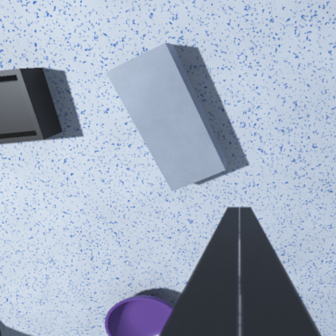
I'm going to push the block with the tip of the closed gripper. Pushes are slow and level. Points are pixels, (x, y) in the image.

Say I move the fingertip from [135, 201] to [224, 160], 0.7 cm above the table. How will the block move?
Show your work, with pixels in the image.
In the image, it goes mostly right.
The center of mass is at [172, 120].
The push's line passes below the center of mass.
Pushing right, below the center of mass, turns it counterclockwise.
Answer: It slides, and turns counterclockwise by about 40° (seen from above).
